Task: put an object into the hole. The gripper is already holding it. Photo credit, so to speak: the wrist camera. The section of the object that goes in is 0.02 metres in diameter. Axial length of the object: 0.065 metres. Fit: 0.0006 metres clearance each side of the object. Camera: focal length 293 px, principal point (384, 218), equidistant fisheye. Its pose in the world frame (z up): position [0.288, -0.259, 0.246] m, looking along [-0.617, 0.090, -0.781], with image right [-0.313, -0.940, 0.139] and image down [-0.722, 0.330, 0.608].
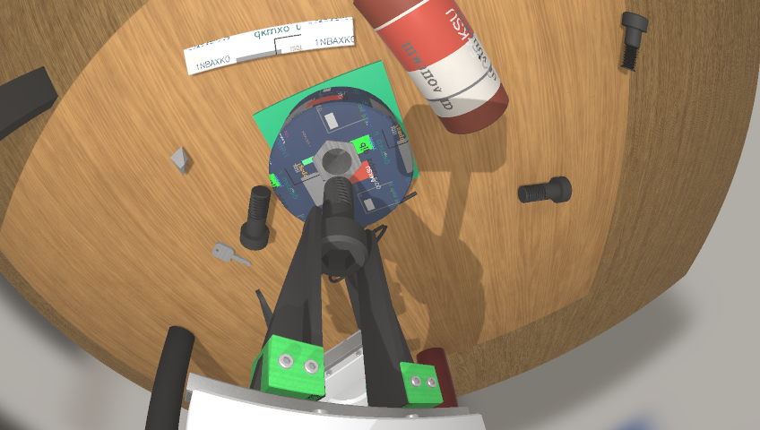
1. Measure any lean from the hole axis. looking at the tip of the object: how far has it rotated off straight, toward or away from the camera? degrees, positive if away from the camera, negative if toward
-2.2°

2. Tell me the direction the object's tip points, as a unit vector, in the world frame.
[0.03, -0.03, -1.00]

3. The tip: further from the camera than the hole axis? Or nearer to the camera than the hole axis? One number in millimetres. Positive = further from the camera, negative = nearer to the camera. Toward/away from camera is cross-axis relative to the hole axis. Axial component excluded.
+12

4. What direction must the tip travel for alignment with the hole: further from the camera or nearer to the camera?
Nearer

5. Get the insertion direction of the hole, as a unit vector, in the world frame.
[0.00, 0.00, -1.00]

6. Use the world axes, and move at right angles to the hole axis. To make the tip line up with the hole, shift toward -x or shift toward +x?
+x

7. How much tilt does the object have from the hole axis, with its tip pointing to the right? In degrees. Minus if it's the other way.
+1.0

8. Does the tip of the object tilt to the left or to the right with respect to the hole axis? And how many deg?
1.0 deg right

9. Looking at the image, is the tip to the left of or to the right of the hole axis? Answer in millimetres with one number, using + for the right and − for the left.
+1
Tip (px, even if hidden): (338, 187)
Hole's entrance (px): (336, 162)
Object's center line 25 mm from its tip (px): (338, 210)
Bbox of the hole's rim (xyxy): [321, 148, 351, 175]
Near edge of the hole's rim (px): (336, 148)
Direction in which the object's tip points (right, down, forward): [-0.12, -0.64, 0.76]
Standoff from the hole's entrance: 16 mm
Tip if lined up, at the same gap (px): (336, 172)
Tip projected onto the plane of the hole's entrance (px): (338, 176)
